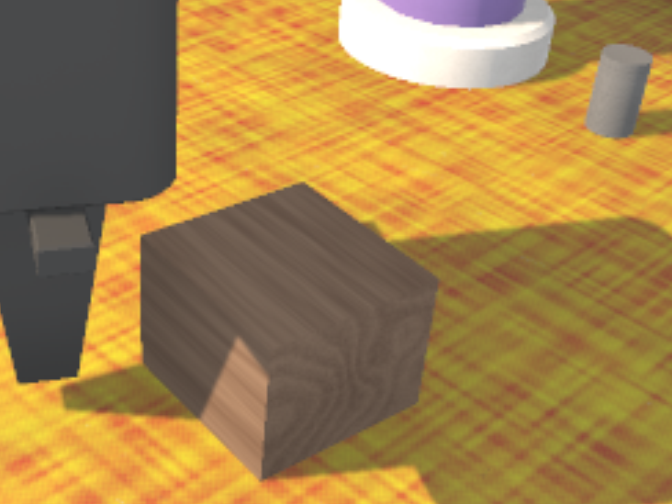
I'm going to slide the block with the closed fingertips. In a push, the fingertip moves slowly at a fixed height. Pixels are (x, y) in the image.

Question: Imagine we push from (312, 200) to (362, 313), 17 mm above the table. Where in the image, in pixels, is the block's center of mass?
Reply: (283, 322)

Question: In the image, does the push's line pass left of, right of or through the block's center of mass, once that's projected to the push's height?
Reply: Right of it

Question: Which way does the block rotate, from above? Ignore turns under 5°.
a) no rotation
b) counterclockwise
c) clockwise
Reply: c
